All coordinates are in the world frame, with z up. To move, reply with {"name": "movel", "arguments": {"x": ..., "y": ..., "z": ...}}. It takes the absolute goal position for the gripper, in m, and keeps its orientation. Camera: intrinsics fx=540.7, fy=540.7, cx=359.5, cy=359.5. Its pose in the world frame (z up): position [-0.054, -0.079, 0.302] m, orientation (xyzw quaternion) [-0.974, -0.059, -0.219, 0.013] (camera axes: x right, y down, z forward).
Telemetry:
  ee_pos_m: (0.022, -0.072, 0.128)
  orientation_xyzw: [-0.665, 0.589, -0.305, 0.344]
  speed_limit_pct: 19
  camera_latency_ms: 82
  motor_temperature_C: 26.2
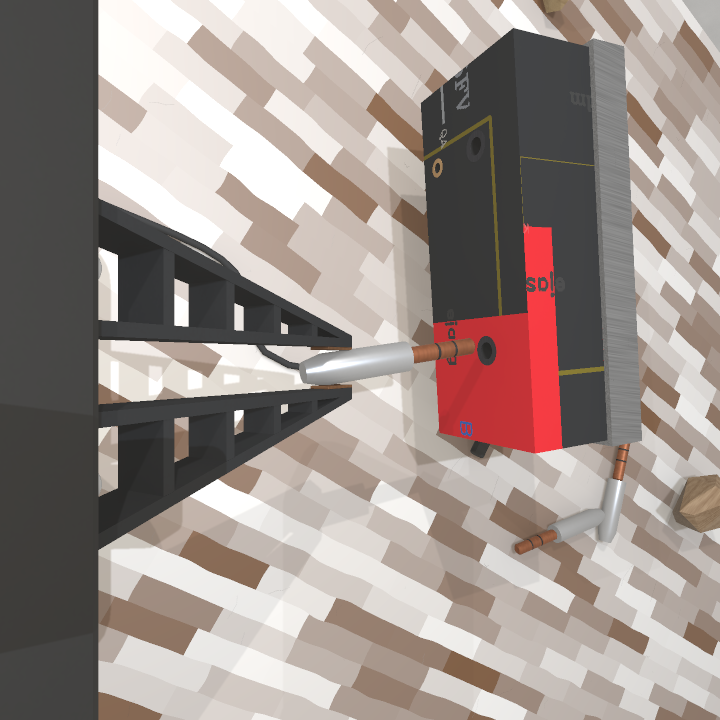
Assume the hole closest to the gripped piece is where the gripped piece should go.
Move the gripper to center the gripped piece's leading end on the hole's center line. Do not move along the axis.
{"name": "movel", "arguments": {"x": 0.022, "y": -0.074, "z": 0.125}}

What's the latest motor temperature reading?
26.2 C
